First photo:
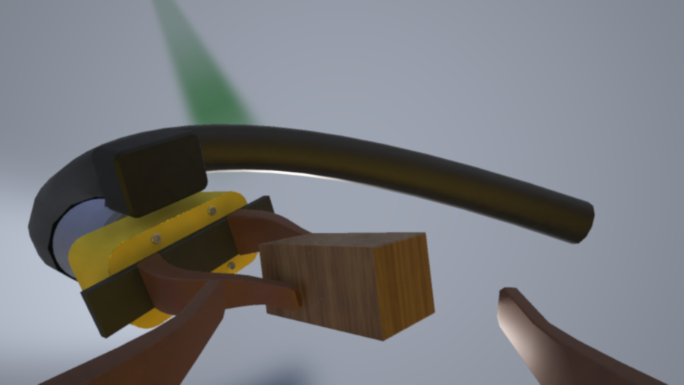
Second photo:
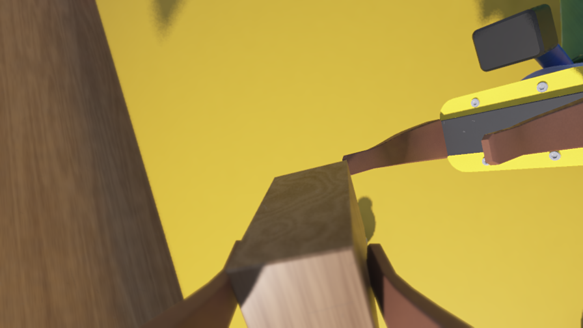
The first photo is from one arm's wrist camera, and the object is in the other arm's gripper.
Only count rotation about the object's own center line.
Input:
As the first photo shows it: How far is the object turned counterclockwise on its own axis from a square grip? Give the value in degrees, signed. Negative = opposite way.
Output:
-17
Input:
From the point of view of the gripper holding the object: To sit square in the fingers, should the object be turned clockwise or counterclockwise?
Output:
clockwise
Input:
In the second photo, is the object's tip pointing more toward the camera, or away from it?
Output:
away
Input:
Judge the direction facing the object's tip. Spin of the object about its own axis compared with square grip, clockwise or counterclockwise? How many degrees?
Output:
clockwise, 17 degrees
